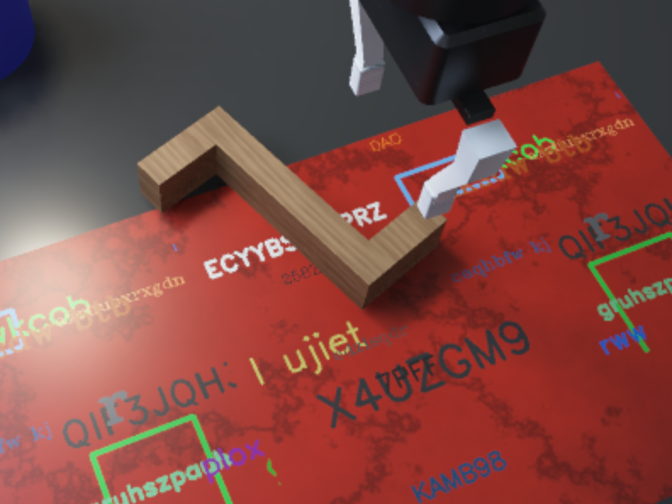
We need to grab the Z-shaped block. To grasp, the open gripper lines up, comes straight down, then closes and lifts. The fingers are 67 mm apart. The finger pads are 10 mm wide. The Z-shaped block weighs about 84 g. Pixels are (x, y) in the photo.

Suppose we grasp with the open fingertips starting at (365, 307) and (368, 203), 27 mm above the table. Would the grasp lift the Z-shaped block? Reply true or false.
true
